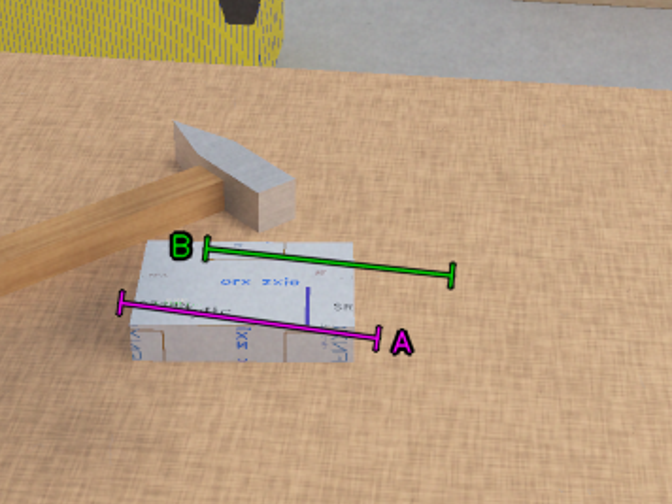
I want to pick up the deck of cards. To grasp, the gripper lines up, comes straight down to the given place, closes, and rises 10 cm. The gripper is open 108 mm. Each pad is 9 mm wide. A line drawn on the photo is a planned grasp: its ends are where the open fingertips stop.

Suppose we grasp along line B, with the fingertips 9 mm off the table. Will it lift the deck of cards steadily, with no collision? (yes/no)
no
